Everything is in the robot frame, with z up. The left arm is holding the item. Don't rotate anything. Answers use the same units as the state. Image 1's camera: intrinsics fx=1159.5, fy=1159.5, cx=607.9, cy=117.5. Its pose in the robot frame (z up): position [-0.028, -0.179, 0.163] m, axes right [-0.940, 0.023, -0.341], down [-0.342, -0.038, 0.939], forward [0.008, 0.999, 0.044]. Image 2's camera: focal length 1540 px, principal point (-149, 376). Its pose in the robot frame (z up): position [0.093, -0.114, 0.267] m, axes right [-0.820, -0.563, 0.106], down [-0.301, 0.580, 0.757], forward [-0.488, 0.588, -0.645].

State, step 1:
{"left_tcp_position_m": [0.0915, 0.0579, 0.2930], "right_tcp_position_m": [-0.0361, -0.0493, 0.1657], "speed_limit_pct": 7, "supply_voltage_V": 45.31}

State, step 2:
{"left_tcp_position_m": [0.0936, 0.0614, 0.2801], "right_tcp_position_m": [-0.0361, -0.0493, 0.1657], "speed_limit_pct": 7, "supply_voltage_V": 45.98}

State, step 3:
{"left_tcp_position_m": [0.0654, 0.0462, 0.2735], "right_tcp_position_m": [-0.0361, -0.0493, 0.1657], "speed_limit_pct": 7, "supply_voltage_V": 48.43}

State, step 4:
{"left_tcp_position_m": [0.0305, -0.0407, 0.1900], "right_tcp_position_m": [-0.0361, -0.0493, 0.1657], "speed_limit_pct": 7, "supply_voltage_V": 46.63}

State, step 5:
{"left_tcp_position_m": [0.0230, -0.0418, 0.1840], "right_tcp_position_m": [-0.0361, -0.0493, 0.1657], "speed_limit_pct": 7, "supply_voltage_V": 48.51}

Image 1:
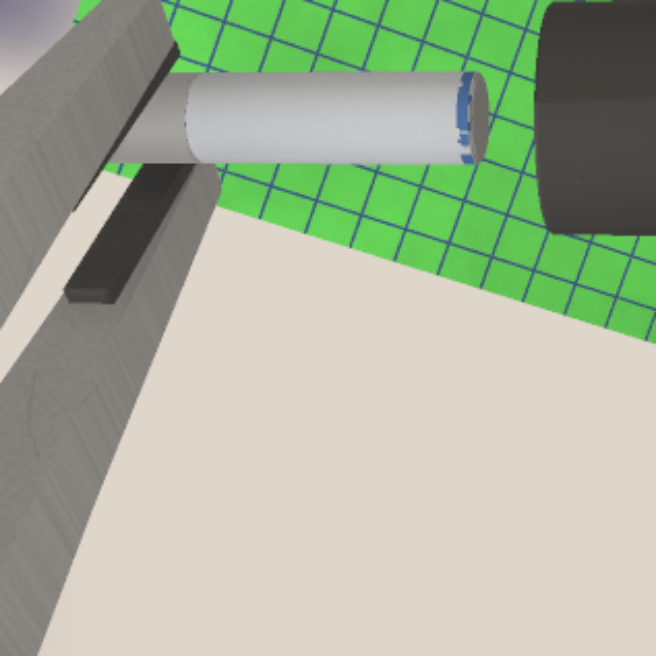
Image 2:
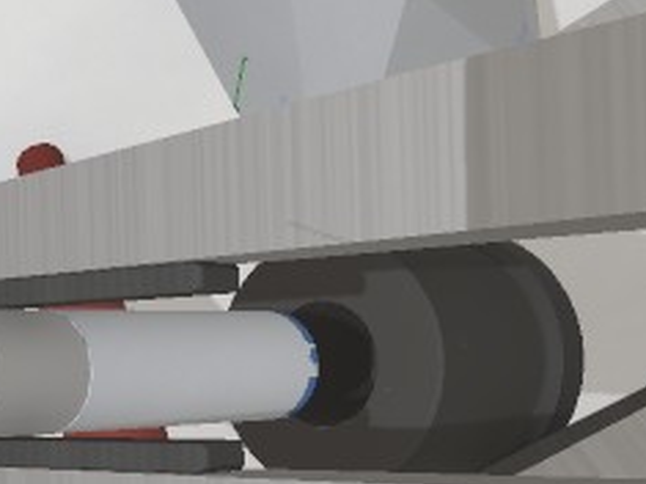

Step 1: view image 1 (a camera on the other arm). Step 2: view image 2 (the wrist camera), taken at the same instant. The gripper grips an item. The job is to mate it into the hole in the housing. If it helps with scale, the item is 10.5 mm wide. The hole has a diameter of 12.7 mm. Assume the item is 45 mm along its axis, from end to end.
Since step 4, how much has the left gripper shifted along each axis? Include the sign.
[-0.0075, -0.0011, -0.0060]
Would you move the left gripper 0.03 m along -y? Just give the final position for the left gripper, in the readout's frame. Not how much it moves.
[0.0230, -0.0718, 0.1840]
